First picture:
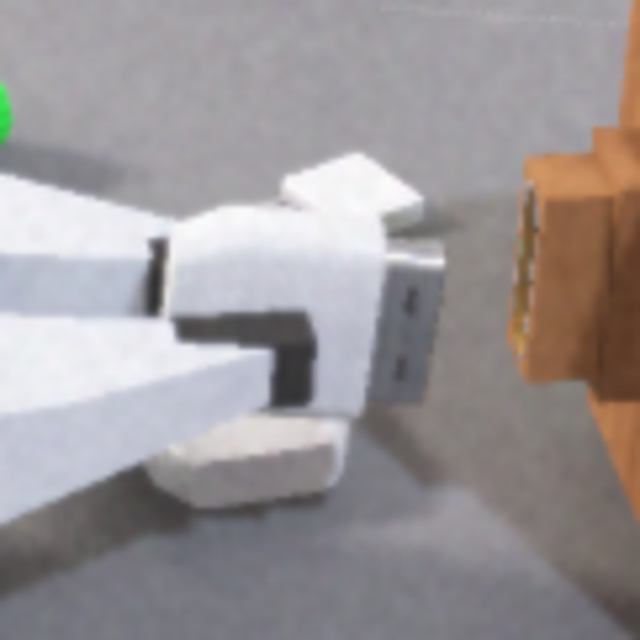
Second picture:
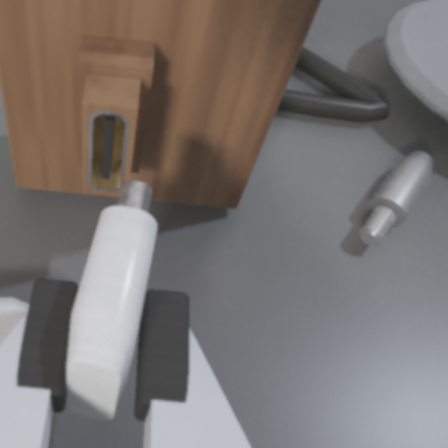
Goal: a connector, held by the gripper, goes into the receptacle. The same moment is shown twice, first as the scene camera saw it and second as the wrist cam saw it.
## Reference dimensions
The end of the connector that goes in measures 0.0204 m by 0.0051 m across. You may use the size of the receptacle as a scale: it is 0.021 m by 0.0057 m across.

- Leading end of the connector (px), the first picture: (433, 324)
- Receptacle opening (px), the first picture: (525, 270)
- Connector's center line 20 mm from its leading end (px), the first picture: (258, 312)
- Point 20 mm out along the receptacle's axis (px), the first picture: (353, 279)
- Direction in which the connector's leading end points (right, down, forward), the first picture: [0.99, 0.06, 0.12]
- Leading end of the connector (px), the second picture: (132, 219)
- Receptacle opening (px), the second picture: (107, 155)
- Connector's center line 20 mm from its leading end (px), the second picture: (108, 323)
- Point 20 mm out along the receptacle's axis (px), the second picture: (95, 248)
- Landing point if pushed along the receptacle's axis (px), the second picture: (136, 167)
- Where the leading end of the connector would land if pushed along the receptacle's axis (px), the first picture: (534, 318)

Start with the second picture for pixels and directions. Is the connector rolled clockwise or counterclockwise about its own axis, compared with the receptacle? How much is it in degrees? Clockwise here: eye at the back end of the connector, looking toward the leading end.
0°

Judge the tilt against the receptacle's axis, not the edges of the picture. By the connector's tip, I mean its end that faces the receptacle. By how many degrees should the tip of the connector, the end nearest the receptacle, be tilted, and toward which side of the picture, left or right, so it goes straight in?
7° to the left

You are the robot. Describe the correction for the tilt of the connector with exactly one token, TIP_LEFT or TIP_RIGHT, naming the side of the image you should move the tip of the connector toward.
TIP_LEFT

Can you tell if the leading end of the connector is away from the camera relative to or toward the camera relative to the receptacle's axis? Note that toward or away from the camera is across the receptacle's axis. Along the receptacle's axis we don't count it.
Away

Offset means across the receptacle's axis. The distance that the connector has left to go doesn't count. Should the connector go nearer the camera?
Yes

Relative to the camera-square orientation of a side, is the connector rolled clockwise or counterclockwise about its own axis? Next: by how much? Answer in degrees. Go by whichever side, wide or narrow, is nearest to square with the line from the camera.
Counterclockwise, 3°

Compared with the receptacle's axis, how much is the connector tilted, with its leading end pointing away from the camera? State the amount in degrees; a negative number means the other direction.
4
